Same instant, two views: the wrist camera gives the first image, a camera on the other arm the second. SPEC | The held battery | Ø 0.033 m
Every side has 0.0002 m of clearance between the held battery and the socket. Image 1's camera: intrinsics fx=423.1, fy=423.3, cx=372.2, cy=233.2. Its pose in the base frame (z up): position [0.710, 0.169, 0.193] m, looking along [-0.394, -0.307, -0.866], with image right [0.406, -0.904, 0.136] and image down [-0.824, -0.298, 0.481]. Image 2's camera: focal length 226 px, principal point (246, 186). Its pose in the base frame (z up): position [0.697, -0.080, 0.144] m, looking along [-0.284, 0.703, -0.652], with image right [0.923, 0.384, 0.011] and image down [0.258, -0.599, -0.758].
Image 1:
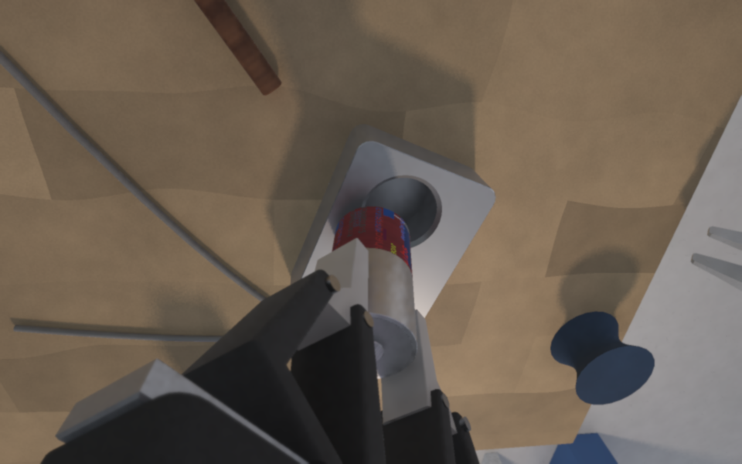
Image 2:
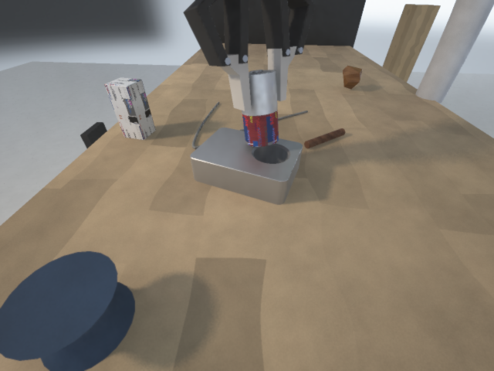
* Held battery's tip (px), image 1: (372, 237)
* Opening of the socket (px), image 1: (401, 214)
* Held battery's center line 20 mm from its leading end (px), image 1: (370, 266)
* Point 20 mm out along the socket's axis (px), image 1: (411, 236)
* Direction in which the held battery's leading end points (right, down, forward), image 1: [0.03, -0.58, 0.81]
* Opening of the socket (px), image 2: (270, 152)
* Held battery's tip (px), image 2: (262, 140)
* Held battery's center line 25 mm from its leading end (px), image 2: (259, 115)
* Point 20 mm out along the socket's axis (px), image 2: (272, 133)
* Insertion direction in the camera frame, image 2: [-0.01, 0.76, 0.65]
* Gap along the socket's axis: 0.0053 m
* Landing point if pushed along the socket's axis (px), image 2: (261, 145)
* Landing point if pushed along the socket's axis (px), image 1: (370, 231)

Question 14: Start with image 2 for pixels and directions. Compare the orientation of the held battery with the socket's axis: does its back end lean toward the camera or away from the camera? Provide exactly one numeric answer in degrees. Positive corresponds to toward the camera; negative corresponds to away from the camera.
-9

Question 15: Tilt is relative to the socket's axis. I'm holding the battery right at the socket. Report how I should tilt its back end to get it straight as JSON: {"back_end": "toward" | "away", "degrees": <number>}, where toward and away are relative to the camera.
{"back_end": "toward", "degrees": 9}

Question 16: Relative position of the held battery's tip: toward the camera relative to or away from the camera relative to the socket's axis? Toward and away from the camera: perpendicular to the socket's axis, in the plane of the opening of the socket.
Away

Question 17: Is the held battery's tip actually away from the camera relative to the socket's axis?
Yes

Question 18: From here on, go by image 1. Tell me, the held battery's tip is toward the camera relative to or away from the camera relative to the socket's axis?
Away

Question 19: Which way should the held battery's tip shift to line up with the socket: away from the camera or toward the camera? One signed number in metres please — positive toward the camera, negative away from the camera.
+0.0031
